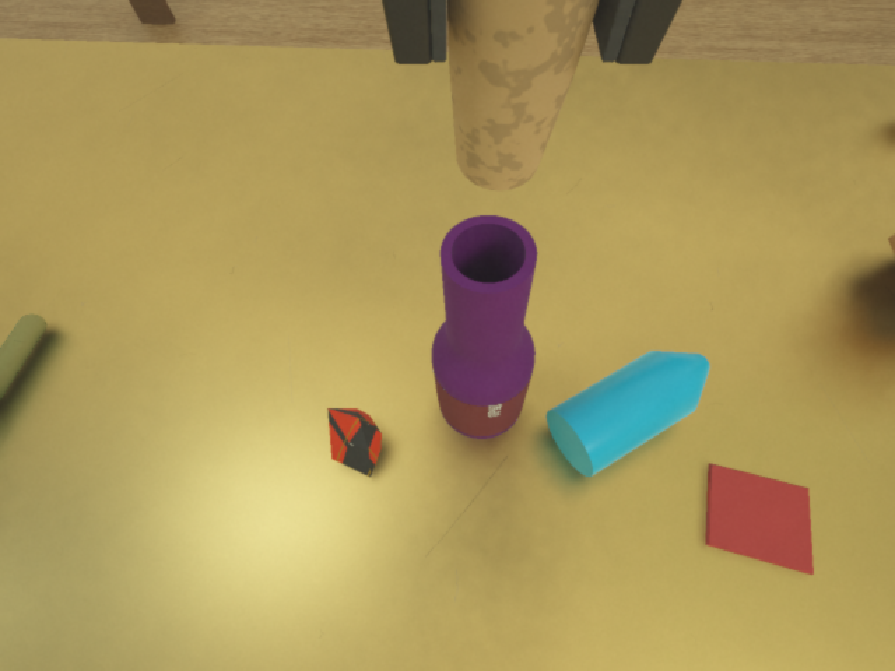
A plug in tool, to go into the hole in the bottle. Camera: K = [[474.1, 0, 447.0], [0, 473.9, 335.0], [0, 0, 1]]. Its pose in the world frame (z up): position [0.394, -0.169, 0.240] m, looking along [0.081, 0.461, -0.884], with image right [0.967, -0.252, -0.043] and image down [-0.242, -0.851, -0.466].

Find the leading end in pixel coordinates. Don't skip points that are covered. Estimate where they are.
x=498, y=155
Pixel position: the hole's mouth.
x=488, y=252
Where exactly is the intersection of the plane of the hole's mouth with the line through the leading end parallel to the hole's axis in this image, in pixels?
x=490, y=266
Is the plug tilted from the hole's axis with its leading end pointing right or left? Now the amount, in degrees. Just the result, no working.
left, 3.2°
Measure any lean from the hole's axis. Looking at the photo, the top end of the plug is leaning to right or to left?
right
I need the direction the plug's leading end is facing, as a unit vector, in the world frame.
[0.00, 0.17, -0.99]
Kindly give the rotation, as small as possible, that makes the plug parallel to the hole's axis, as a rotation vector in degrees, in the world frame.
[-10, 0, 0]
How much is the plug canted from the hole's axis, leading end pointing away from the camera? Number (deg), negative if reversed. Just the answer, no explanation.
9.1
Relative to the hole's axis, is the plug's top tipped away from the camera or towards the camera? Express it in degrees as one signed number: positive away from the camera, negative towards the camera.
-9.1
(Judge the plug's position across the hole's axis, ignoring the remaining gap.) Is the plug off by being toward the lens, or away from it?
Toward the lens, 4 mm.
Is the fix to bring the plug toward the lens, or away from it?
Away from the lens, 4 mm.
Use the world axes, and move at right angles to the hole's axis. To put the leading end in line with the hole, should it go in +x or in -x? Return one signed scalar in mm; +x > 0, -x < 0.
1
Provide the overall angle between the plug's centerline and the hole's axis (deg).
9.7°
